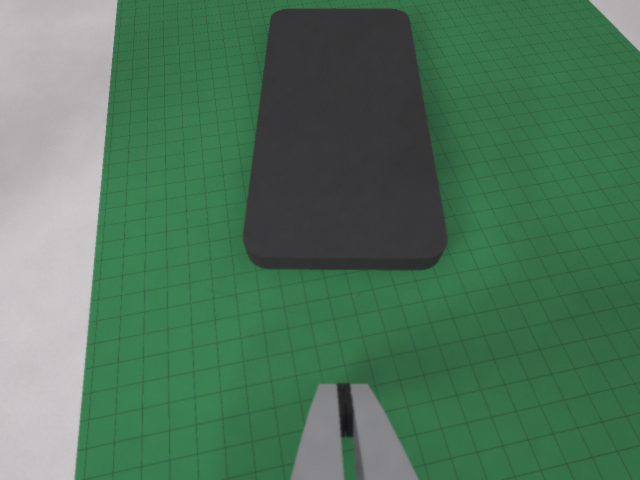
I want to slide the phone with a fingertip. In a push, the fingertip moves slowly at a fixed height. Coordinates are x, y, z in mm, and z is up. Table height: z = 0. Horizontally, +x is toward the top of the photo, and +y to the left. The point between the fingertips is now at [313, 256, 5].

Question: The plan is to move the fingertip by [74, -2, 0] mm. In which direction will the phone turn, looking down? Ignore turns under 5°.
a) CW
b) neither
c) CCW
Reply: b

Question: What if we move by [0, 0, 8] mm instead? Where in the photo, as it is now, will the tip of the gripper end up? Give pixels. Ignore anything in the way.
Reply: [344, 388]
